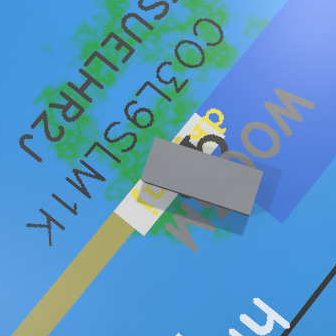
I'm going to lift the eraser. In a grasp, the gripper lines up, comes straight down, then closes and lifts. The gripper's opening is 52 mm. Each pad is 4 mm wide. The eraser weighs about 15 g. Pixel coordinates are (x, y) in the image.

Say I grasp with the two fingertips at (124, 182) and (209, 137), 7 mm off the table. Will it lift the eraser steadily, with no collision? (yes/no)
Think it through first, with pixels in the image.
Way in: clear.
The fingers overlap it by 7 mm from their tips.
They meet a corner or a slope.
That's too steep for friction to hold.
Answer: no
